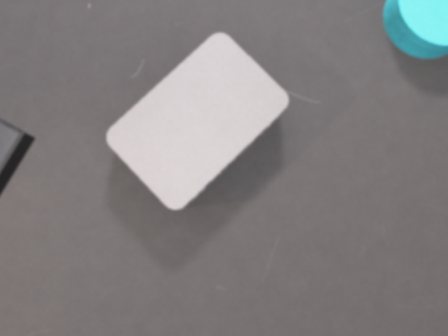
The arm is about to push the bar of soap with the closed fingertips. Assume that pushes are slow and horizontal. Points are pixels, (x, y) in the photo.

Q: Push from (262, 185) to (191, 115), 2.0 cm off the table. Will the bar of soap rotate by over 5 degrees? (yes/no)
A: no
